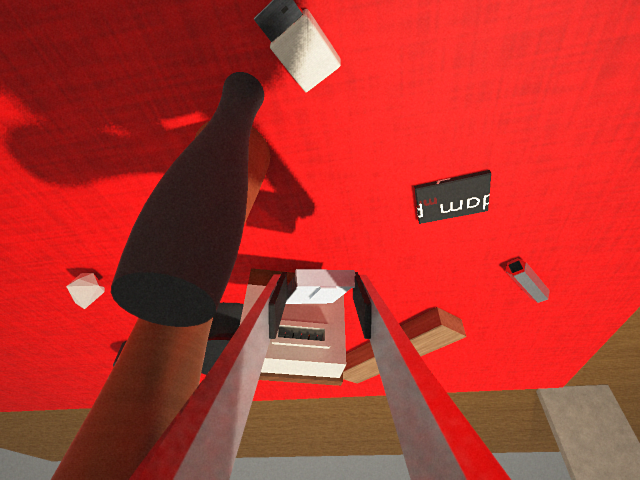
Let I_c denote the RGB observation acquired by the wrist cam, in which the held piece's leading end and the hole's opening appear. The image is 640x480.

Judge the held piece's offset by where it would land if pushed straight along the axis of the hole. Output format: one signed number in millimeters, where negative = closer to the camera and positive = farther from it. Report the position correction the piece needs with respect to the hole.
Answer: -5.3
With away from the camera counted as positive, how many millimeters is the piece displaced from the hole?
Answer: 5.3 mm
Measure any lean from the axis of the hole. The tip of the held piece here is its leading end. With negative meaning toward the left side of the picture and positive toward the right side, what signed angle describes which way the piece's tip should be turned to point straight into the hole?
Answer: +12.4°
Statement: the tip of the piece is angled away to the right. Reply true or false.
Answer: false
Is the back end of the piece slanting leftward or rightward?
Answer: It slants rightward.
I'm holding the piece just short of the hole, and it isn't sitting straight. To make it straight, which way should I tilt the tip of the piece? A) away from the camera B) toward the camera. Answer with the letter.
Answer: B
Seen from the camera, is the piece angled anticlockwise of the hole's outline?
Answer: Yes
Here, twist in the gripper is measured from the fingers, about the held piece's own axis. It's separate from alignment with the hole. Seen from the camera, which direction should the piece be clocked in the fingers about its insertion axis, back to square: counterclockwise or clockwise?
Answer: clockwise
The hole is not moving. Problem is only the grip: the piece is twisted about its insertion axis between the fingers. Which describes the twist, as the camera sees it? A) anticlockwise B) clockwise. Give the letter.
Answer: A
